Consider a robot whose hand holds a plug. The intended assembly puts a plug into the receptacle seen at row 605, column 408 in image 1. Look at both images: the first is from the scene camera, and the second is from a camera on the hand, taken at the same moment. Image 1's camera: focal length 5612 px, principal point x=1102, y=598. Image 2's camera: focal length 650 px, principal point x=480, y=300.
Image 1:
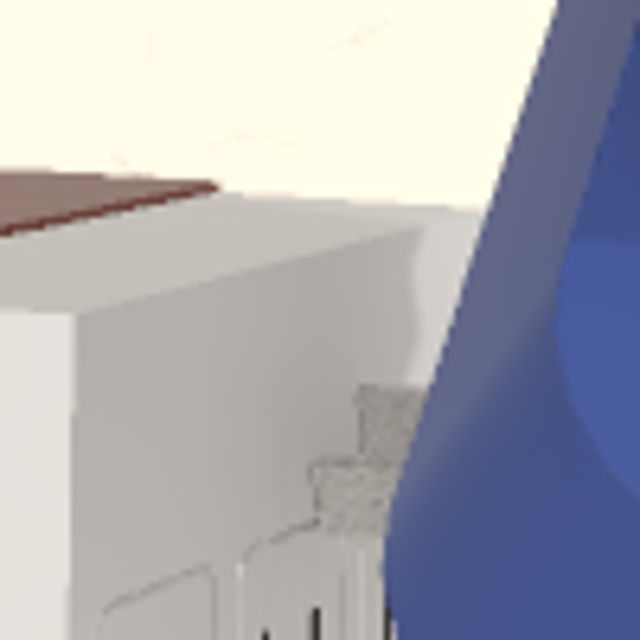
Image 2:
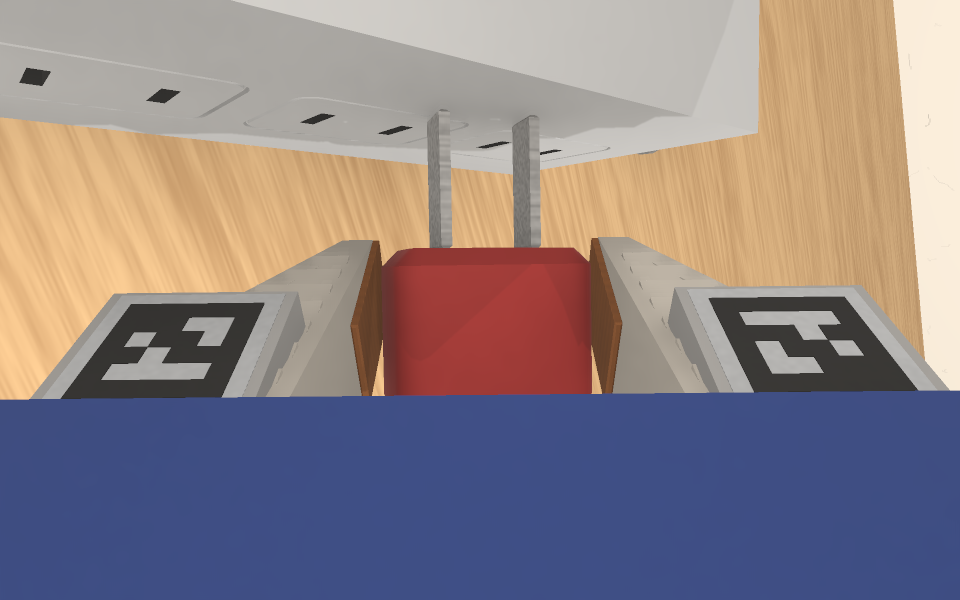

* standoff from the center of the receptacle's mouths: 0.2 mm
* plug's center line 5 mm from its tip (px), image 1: x=396, y=461
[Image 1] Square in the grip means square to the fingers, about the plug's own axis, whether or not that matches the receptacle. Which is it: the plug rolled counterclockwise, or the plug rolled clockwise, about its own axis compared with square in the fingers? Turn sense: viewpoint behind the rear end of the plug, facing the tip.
clockwise
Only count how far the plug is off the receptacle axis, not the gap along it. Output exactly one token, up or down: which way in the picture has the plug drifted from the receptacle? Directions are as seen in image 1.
up
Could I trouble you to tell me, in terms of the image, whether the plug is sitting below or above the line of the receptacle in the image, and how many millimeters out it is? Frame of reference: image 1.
Above, 11.9 mm
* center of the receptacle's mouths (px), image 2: x=520, y=149
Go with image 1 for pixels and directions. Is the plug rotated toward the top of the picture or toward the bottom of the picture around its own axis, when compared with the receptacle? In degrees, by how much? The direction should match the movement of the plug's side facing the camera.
down, 22°
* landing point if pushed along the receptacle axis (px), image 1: x=335, y=458
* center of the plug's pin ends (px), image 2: x=482, y=117
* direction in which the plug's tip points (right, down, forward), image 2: [-0.02, -1.00, -0.04]
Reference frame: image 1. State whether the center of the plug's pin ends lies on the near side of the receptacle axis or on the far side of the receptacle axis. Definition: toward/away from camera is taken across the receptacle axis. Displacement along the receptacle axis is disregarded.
near side
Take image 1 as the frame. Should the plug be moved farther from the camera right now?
Yes
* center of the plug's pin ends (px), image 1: x=337, y=458
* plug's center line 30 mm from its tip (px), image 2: x=486, y=334
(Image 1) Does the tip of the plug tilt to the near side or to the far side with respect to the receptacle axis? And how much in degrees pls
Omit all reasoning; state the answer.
0°
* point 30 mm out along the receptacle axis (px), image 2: x=521, y=317
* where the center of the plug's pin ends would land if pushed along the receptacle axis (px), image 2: x=482, y=115
